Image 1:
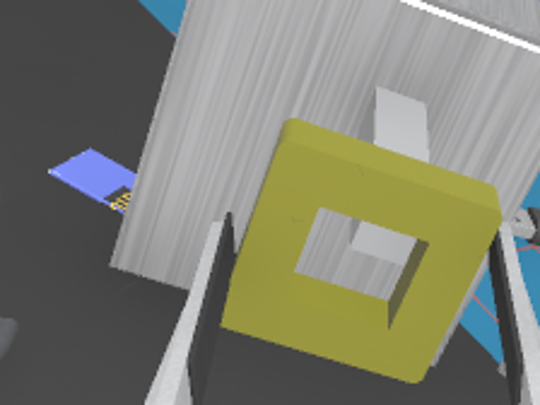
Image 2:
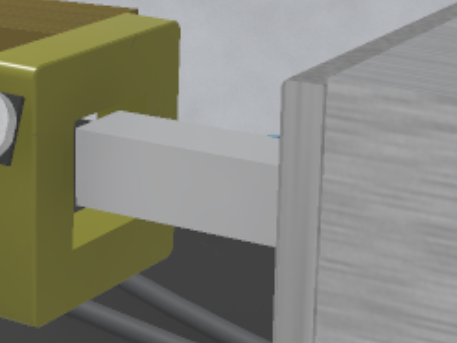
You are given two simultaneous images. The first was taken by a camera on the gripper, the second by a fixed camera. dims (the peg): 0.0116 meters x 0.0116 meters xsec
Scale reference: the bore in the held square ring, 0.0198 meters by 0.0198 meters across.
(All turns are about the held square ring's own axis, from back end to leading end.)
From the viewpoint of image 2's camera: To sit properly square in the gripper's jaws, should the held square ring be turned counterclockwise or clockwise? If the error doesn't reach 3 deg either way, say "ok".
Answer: Clockwise

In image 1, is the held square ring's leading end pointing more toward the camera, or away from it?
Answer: Away

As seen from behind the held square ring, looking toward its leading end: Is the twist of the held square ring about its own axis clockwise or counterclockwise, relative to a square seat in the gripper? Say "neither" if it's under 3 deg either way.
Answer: Clockwise

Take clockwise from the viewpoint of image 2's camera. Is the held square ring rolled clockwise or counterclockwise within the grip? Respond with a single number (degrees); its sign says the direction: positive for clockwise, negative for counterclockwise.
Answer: -21

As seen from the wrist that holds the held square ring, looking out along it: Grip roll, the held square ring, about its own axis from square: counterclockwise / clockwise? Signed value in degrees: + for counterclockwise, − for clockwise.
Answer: -21
